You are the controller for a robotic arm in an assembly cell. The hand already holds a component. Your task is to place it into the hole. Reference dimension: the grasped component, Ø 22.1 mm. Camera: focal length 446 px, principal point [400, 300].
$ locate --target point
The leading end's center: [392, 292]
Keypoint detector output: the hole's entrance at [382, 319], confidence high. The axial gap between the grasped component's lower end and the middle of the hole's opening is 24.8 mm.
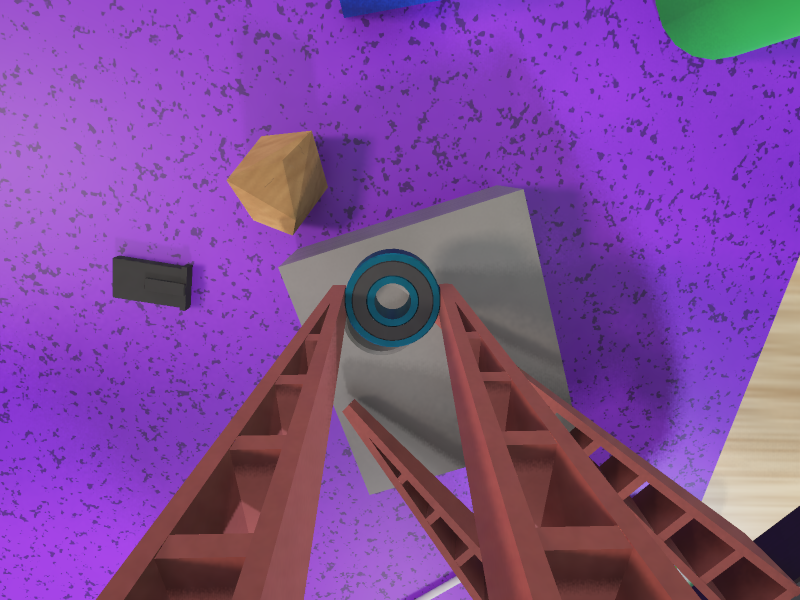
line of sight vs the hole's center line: 19°
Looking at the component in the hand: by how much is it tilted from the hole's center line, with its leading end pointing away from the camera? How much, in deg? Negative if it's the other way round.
4
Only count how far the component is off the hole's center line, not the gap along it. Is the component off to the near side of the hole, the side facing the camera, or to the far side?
near
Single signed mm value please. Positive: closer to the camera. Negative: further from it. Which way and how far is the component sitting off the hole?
15.4
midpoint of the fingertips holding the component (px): [392, 296]
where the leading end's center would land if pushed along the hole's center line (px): [390, 270]
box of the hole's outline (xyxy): [346, 284, 417, 352]
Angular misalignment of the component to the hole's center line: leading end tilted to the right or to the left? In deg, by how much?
1° right
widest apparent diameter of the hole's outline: 71 px
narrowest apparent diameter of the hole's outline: 67 px
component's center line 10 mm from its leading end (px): [392, 301]
